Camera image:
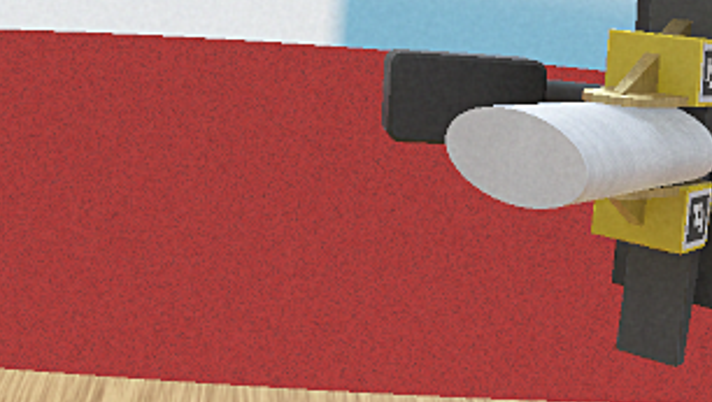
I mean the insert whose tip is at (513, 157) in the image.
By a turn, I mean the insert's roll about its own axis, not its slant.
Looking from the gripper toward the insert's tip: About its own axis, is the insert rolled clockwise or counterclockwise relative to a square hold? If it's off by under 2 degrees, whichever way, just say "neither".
counterclockwise
